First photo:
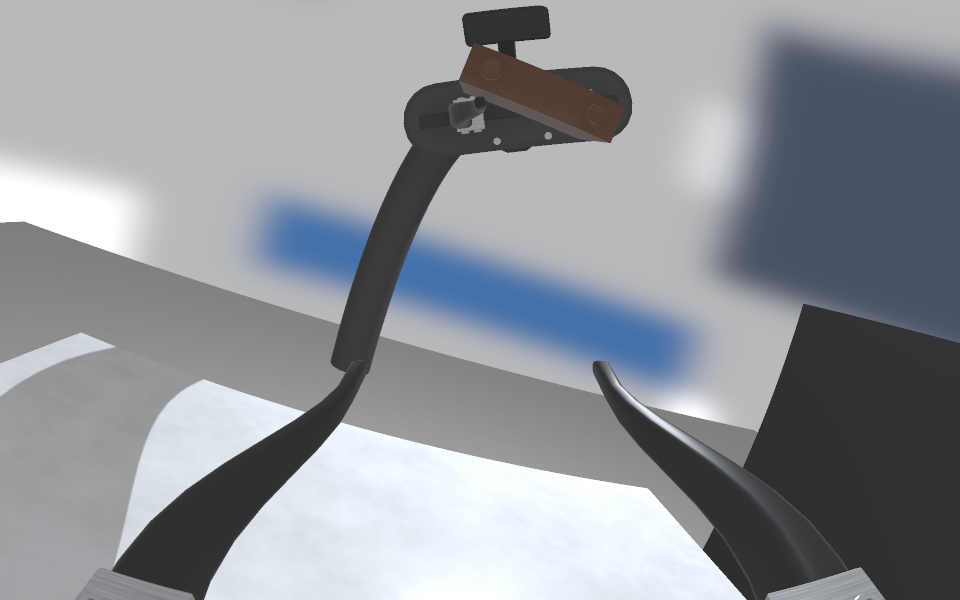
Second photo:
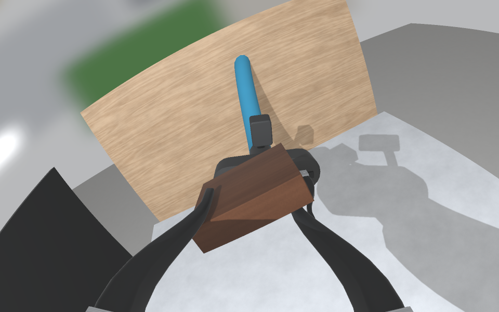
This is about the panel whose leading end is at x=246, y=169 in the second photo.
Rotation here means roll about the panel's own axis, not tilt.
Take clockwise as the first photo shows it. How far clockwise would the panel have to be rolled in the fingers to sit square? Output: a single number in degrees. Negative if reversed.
-29
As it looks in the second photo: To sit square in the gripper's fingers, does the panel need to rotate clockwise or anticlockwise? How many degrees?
clockwise, 29°
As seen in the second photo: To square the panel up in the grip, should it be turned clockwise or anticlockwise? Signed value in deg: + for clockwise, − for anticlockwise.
29
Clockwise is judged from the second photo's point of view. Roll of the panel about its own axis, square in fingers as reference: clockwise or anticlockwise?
anticlockwise
